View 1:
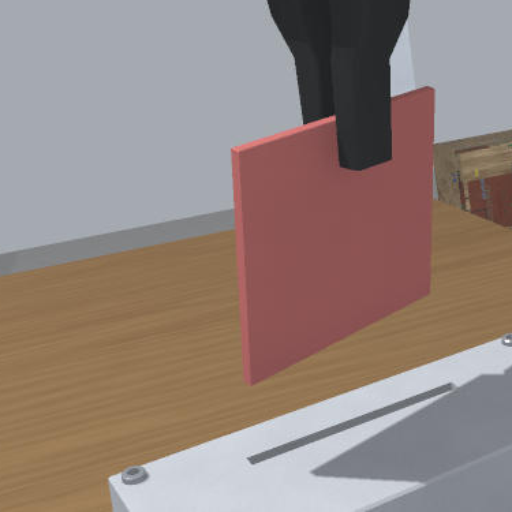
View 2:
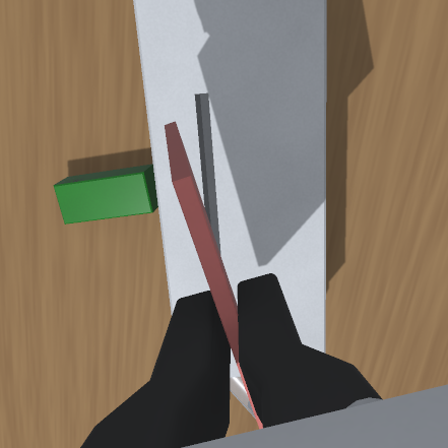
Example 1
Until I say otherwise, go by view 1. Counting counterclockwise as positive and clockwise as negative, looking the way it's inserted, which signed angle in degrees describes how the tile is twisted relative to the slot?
13.2°
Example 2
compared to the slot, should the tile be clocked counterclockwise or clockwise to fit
clockwise
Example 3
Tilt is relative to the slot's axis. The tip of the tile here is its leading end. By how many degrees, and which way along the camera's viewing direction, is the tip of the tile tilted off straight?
6.7° away from the camera
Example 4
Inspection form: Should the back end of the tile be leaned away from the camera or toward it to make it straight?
The back end should be leaned 6.7° away from the camera.
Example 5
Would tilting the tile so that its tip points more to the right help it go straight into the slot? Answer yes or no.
yes
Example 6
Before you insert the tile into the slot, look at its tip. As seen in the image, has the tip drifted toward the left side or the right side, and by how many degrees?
The left side, 3.3 degrees
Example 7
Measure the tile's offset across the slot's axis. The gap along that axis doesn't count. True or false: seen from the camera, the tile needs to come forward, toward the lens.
False
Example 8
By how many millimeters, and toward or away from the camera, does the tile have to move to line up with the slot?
1.7 mm away from the camera.
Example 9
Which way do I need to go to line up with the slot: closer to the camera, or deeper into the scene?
Deeper into the scene.
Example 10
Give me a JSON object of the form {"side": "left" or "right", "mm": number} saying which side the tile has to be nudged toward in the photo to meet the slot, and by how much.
{"side": "right", "mm": 2.2}
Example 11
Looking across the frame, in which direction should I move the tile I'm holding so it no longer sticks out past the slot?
To the right.
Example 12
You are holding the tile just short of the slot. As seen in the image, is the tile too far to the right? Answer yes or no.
No
